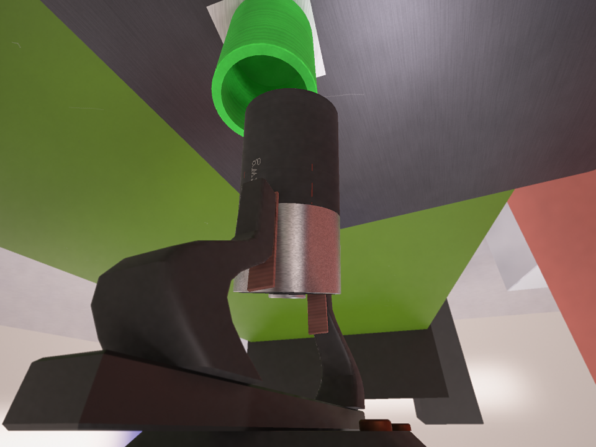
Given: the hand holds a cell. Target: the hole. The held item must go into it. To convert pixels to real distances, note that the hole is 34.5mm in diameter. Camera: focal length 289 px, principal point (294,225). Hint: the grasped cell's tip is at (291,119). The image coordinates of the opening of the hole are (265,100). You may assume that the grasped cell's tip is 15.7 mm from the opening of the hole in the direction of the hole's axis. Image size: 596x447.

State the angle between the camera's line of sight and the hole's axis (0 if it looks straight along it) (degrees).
32
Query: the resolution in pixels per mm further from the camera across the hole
2.3
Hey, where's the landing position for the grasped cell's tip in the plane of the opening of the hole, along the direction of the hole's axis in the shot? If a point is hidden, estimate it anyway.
(291,94)
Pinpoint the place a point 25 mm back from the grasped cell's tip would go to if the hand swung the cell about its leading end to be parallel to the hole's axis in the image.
(291,167)
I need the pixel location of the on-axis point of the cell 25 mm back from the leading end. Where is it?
(290,184)
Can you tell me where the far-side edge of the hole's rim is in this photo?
(264,136)
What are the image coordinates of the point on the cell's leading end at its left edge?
(245,115)
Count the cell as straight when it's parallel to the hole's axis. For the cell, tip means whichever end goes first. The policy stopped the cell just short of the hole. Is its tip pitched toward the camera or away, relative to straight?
Its tip is pitched toward the camera.
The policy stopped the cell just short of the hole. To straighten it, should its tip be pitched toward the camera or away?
Its tip should be pitched away from the camera.
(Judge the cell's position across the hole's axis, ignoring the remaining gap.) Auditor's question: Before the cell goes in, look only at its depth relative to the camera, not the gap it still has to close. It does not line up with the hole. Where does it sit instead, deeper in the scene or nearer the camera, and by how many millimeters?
Nearer the camera, 4 mm
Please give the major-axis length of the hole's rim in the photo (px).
89
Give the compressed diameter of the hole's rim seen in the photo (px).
80
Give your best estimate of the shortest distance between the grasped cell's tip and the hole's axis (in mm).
11
